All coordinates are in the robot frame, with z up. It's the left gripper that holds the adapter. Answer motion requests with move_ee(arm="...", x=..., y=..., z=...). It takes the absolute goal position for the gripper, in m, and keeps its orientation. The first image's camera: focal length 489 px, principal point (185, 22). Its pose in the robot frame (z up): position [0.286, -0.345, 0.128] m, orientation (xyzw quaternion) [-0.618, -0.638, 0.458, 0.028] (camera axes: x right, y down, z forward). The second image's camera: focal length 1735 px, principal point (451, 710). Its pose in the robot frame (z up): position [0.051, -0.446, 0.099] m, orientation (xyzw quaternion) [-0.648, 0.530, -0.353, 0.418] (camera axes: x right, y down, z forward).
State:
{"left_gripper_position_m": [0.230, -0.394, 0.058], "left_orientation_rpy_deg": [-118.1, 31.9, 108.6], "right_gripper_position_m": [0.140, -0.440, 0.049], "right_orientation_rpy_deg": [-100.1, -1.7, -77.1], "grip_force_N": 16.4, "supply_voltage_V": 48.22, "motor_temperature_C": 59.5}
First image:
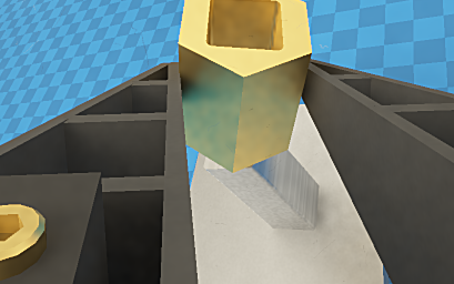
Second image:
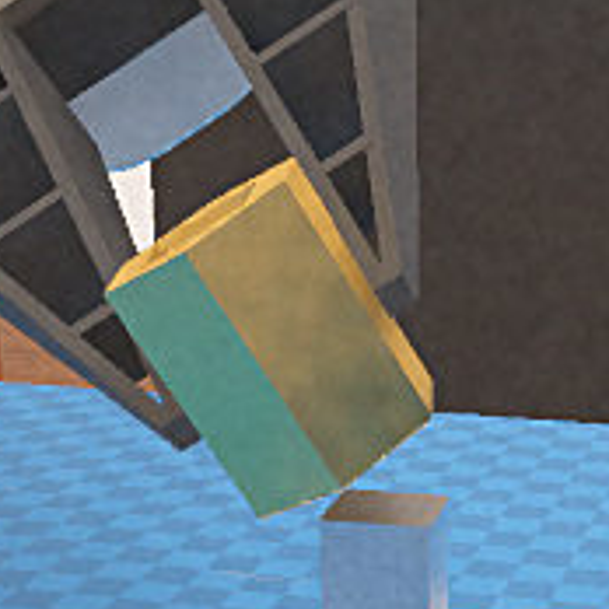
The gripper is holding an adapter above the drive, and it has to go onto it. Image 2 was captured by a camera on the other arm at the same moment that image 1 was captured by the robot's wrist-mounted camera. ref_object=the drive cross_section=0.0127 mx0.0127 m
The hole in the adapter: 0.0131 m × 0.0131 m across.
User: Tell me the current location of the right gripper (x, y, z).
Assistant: [0.140, -0.440, 0.049]
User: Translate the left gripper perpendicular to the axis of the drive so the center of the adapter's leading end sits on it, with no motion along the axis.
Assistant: move_ee(arm="left", x=0.232, y=-0.398, z=0.058)
